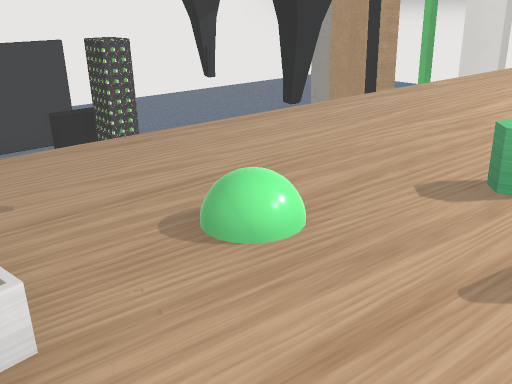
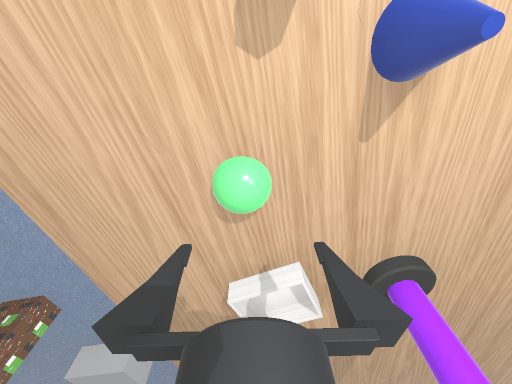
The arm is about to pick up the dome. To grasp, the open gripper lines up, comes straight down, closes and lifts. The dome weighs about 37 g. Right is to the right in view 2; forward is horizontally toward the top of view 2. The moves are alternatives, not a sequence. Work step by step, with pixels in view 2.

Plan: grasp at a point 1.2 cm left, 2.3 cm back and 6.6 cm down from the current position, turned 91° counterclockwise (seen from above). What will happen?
Open fingertips: (238, 176) and (243, 245)
Their height above the table: 1.2 cm
Way in: a finger hits the dome at (239, 183).
Answer: A finger hits the dome on the way in.

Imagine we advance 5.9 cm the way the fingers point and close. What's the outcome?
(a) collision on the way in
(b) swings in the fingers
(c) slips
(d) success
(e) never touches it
Open fingertips: (205, 201) and (298, 200)
Their height above the table: 2.0 cm
Way in: clear.
The fingers overlap it by 1.1 cm from their tips.
They meet a corner or a slope.
That's too steep for friction to hold.
Answer: c
